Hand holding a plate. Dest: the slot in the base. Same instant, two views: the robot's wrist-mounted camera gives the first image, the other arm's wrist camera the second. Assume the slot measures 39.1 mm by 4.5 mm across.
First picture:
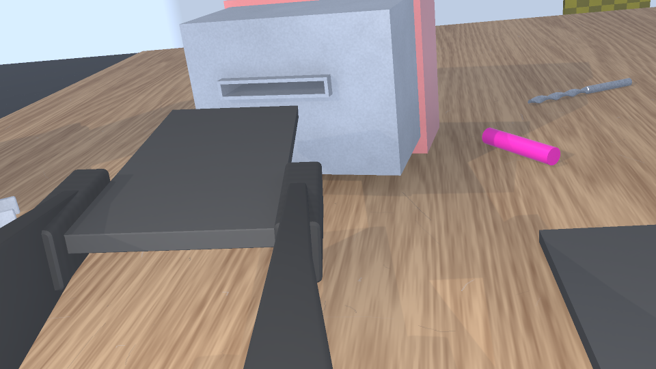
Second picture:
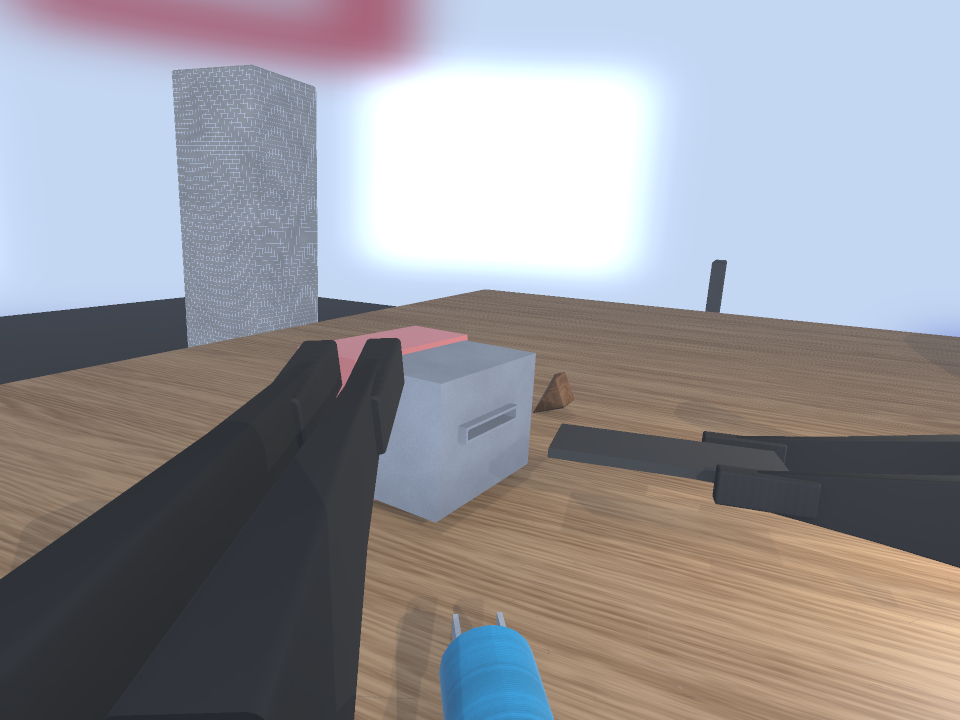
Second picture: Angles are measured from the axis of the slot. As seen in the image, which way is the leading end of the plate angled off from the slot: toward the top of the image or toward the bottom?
bottom
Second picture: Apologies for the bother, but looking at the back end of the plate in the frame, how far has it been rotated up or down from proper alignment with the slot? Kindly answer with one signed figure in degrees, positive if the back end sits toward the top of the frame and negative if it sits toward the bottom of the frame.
+6.7°
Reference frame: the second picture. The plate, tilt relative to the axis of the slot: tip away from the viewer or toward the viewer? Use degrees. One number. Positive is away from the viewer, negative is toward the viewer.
-16.2
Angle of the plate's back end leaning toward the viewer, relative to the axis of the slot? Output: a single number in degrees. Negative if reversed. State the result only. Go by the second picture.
-16.2
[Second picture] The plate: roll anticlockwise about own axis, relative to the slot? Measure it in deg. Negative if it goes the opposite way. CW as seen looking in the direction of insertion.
-4.1
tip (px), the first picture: (235, 113)
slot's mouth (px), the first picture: (271, 89)
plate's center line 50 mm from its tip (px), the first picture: (206, 172)
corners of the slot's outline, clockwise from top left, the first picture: (220, 84), (323, 80), (325, 93), (222, 96)
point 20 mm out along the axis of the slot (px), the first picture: (247, 105)
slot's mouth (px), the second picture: (493, 423)
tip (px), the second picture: (555, 439)
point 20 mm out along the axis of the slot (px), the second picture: (535, 434)
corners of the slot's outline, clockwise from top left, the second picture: (468, 430), (516, 408), (515, 417), (467, 440)
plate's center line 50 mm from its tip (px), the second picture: (685, 457)
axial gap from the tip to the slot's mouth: 29.1 mm
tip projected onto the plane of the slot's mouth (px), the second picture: (493, 423)
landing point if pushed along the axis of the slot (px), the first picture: (271, 88)
